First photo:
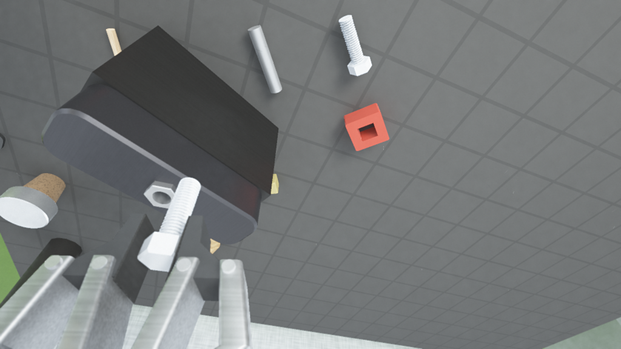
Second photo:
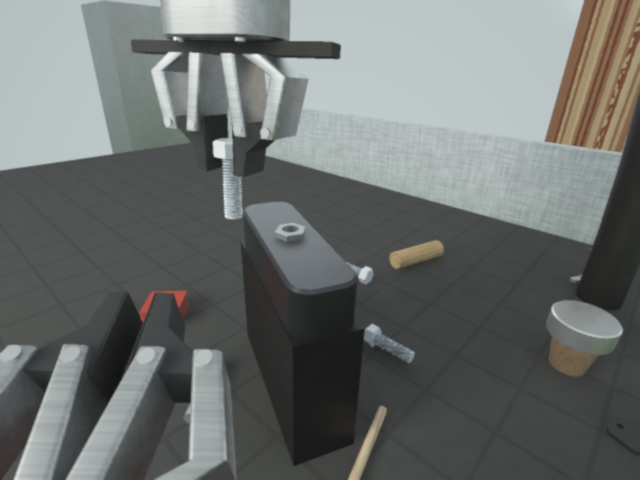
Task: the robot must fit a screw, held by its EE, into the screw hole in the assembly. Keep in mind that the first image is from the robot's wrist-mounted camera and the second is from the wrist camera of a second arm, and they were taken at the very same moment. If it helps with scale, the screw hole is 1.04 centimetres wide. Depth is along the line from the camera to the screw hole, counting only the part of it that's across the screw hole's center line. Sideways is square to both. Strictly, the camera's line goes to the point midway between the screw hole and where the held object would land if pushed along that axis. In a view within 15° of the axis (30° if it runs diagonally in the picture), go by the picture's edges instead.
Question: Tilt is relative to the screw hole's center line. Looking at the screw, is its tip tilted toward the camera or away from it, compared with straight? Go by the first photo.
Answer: toward
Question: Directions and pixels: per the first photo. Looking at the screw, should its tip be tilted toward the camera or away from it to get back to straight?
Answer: away
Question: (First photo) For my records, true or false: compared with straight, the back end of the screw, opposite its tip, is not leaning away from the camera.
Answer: False
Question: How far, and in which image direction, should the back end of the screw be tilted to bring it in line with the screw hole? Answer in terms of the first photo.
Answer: 1.9° to the left
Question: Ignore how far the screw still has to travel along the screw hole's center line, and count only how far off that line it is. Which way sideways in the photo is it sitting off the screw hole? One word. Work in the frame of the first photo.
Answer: right
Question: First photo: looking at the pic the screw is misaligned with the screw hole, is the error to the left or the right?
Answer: to the right
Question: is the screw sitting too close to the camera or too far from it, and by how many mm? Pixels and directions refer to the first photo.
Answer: too close to the camera, 31 mm
